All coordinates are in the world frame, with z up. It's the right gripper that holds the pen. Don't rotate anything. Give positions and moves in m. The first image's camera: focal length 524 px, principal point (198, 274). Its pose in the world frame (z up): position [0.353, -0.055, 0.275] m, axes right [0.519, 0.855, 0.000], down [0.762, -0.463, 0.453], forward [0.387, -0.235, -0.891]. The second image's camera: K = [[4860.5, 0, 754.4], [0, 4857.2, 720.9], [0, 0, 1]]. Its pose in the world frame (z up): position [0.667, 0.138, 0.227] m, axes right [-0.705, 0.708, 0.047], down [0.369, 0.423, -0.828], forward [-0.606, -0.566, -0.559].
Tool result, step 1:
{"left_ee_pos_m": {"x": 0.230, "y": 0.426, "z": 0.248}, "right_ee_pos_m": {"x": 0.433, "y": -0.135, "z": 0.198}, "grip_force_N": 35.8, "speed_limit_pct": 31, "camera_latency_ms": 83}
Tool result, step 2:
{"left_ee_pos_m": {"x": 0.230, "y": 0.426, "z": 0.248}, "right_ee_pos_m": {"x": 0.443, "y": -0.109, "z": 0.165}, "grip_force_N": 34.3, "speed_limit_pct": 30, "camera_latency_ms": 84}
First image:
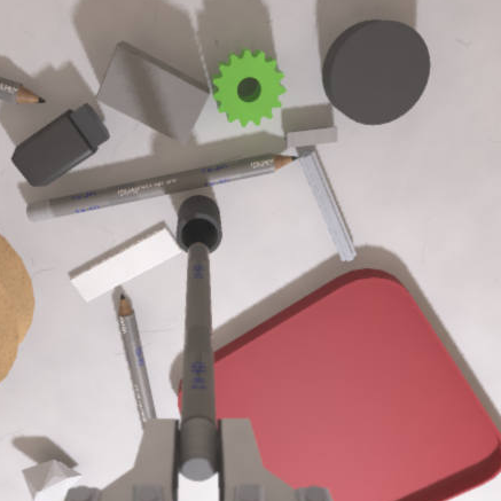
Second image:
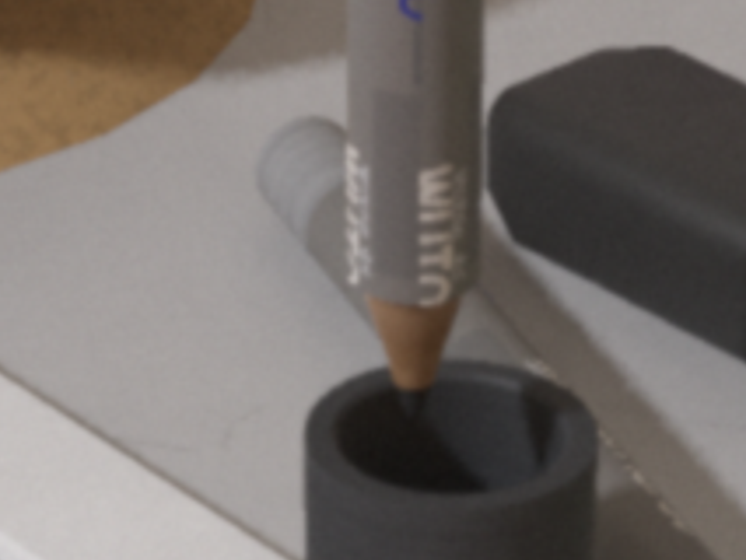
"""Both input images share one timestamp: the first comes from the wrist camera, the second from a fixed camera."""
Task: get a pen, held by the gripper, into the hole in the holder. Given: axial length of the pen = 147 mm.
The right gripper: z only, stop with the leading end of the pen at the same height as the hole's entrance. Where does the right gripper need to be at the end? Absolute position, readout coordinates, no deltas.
{"x": 0.443, "y": -0.109, "z": 0.163}
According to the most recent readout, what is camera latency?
84 ms
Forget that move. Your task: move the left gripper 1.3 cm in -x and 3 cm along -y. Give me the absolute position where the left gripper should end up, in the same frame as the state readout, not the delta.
{"x": 0.217, "y": 0.396, "z": 0.248}
